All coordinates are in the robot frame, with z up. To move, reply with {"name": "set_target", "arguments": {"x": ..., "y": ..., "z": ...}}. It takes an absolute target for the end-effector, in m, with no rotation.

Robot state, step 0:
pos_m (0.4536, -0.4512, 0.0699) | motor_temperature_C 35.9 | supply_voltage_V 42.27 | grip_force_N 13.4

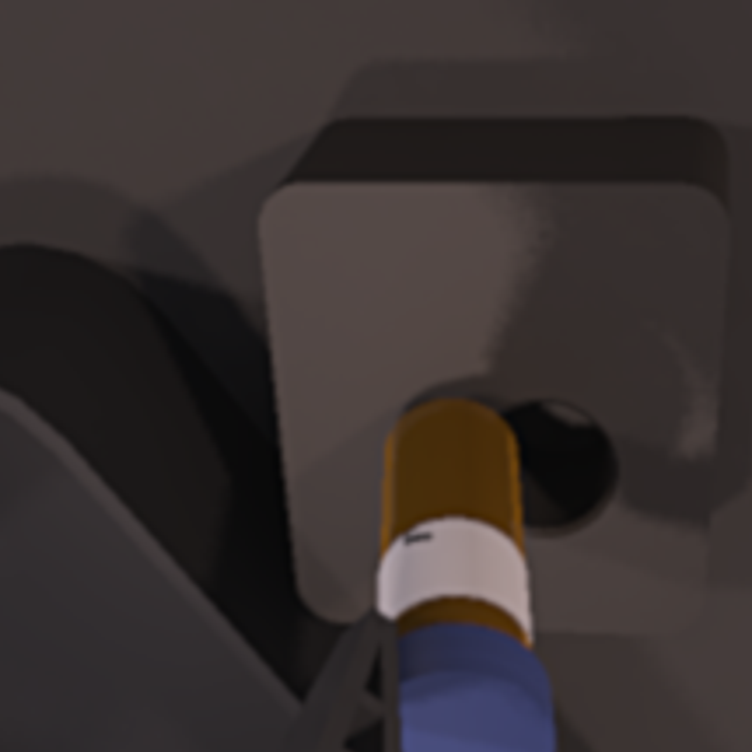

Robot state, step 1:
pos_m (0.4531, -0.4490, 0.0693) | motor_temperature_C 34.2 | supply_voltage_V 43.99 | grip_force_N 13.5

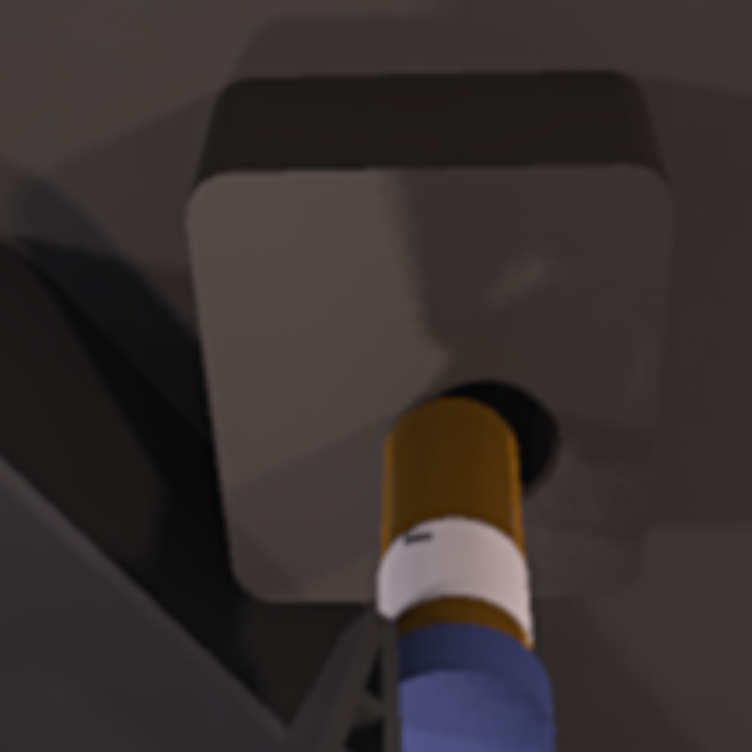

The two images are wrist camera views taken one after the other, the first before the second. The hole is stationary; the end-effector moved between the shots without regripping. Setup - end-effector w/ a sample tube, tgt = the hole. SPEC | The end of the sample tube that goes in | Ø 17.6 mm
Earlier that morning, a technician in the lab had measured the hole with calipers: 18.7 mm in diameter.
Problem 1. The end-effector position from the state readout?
(0.4531, -0.4490, 0.0693)
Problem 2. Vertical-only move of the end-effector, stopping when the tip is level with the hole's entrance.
{"name": "set_target", "arguments": {"x": 0.4531, "y": -0.4490, "z": 0.0692}}
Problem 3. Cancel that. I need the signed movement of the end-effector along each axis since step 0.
(-0.0005, 0.0022, -0.0006)
